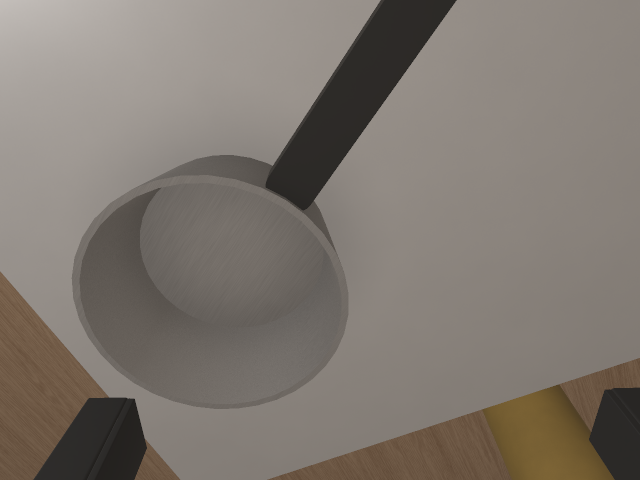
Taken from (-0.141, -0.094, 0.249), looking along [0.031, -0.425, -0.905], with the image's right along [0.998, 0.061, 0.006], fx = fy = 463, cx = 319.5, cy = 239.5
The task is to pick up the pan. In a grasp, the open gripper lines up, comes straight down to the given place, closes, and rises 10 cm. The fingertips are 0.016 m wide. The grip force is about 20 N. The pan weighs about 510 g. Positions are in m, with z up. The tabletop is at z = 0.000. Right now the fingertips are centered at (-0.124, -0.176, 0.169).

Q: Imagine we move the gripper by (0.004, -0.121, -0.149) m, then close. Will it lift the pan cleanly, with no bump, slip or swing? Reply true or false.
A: false
